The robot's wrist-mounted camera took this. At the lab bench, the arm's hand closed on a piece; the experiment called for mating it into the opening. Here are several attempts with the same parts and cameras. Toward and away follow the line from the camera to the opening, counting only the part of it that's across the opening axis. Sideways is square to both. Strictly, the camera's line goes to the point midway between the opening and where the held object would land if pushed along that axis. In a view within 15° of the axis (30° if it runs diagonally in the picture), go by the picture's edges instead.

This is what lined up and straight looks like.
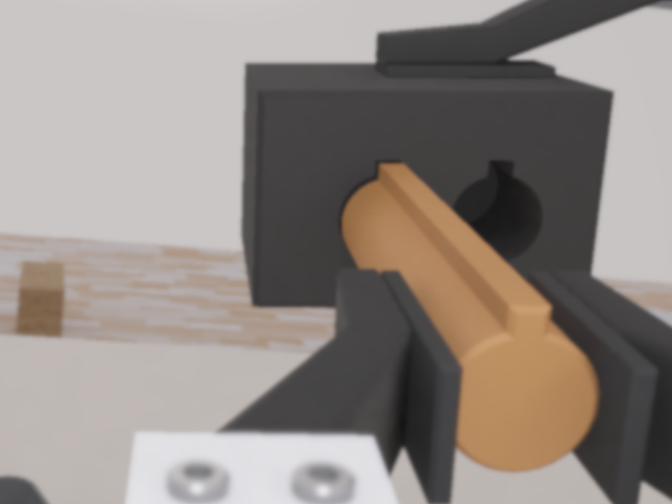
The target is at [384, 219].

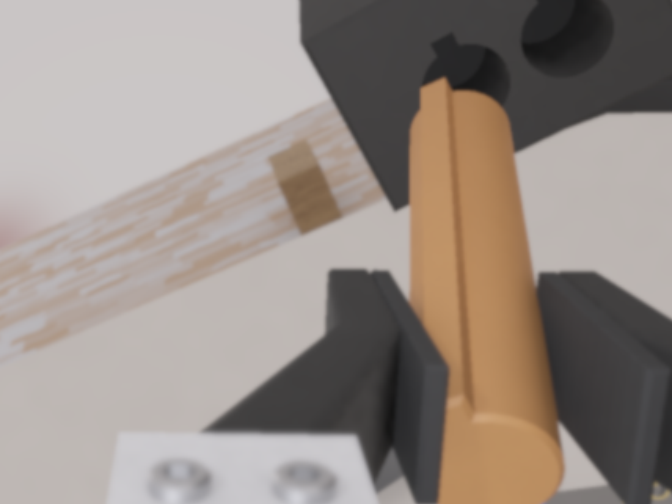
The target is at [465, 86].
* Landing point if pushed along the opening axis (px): [439, 90]

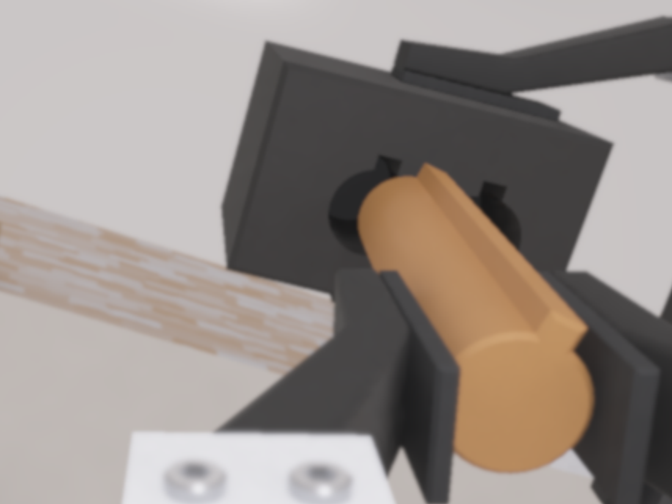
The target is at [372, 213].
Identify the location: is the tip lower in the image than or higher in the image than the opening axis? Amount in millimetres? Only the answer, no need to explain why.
0 mm
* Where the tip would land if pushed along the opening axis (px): [396, 211]

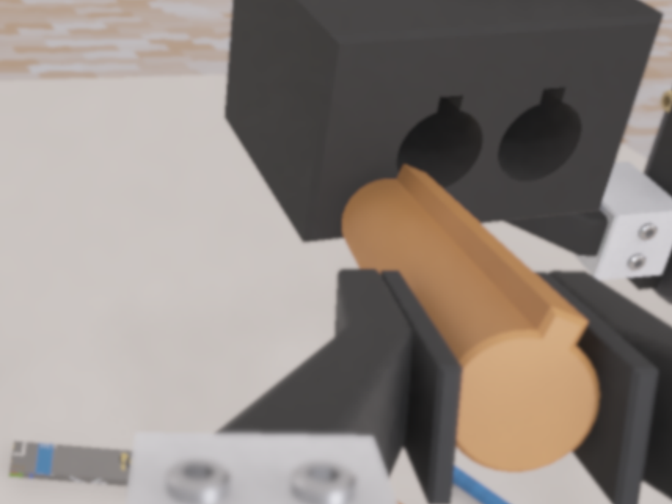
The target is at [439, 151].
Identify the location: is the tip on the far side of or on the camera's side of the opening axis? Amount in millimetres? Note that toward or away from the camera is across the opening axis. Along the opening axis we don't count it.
Far side, 1 mm
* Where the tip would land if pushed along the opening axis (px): [375, 207]

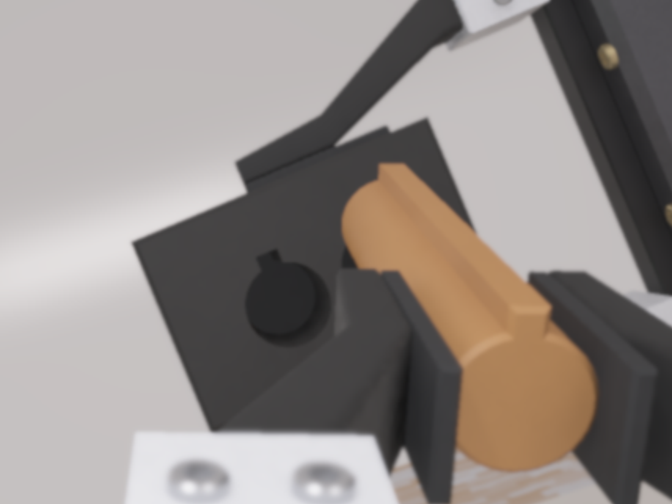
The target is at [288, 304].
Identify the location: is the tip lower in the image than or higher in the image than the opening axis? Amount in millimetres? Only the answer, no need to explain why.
Higher, 15 mm
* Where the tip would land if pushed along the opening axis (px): [375, 223]

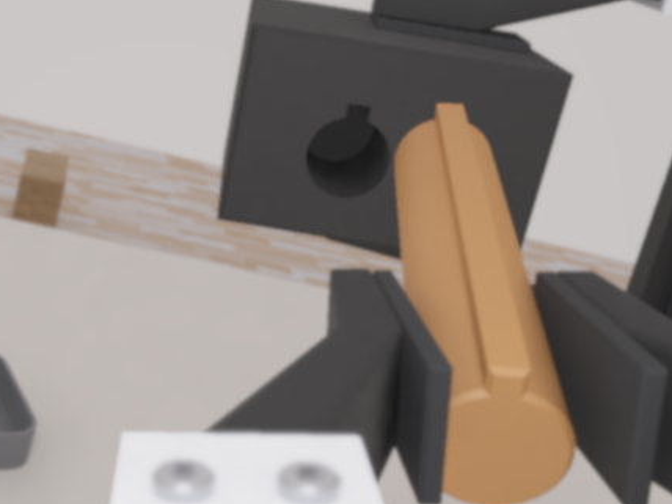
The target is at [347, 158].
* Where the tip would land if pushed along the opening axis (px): [420, 128]
